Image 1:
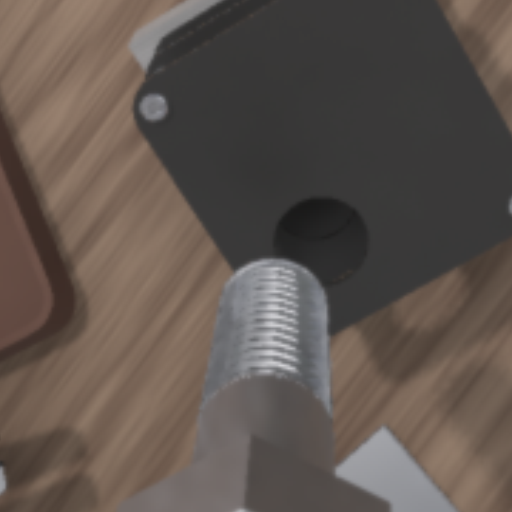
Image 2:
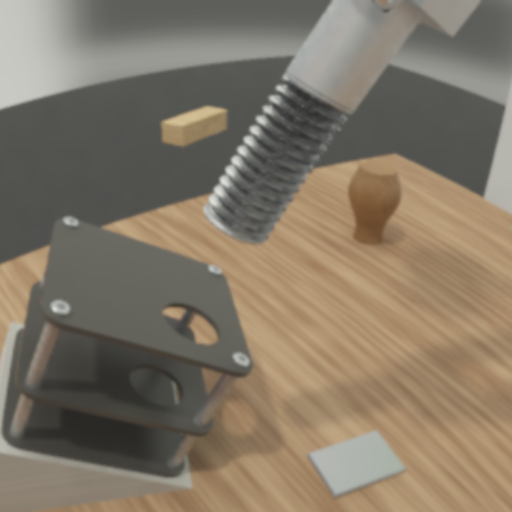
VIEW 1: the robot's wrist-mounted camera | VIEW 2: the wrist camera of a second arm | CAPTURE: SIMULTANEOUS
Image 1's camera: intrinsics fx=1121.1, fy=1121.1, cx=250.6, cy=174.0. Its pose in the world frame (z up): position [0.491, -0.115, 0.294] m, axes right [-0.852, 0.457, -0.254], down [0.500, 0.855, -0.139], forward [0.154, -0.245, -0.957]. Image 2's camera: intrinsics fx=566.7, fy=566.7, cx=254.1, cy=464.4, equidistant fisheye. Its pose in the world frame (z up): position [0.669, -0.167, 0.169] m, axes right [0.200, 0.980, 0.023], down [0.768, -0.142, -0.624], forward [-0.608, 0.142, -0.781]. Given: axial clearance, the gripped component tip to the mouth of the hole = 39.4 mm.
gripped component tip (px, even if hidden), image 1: (274, 306)
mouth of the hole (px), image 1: (321, 242)
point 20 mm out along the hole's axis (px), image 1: (327, 278)
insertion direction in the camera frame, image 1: [0.00, -0.29, 0.96]
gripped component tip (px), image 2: (234, 225)
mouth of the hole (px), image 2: (192, 322)
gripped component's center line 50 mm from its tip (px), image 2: (333, 71)
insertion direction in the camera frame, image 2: [-0.50, 0.61, 0.61]
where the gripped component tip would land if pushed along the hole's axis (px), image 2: (172, 331)
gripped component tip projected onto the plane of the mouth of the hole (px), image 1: (270, 231)

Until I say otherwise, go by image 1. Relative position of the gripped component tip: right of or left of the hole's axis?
left

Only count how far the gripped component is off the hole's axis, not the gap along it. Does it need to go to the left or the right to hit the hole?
right

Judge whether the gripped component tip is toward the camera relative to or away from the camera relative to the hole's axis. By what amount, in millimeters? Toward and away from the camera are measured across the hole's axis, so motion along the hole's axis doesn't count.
toward, 3.6 mm

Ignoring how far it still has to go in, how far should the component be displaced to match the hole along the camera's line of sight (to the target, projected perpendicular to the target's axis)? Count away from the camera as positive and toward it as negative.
+3.6 mm

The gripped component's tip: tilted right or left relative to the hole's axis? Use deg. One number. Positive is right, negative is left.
2.8

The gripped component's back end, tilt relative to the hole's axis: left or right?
left
